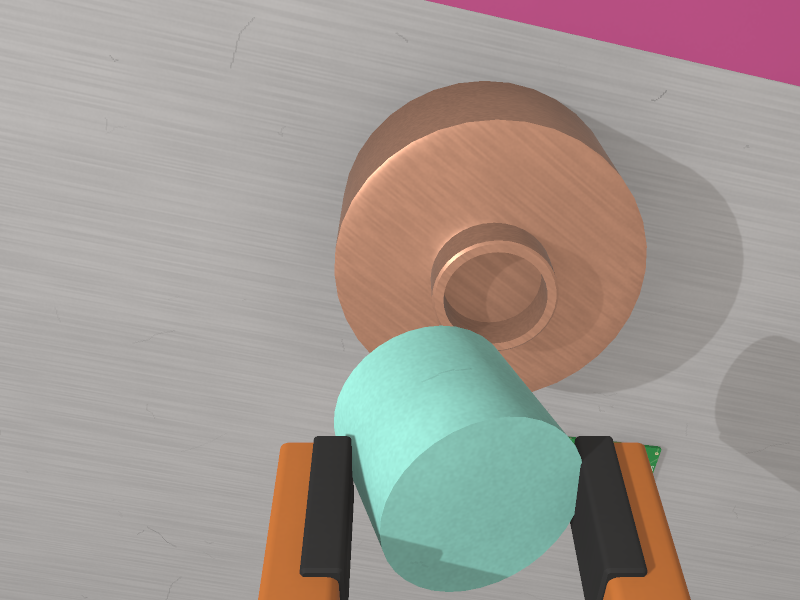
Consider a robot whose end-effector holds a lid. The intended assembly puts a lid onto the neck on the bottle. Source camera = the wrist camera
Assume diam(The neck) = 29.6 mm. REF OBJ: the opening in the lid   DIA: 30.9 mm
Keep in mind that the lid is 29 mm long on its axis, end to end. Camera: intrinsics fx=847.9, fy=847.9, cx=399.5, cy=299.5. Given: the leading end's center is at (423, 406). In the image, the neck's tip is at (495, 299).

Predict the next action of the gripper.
Tilt the lid's rear end 18° to the left, pivoting on its leading end. Move the lid 17.5 mm to the right and 3.0 mm away from the viewer. Then slide it straight on.
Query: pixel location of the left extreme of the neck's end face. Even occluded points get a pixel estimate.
(435, 306)
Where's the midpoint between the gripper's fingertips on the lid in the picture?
(461, 465)
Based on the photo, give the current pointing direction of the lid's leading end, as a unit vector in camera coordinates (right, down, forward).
[-0.31, -0.45, 0.84]
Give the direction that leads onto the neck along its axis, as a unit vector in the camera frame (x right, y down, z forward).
[0.00, -0.48, 0.88]
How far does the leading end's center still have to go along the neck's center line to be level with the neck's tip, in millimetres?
43.0 mm
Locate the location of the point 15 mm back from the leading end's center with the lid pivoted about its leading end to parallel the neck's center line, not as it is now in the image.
(426, 458)
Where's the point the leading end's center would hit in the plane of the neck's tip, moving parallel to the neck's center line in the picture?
(419, 297)
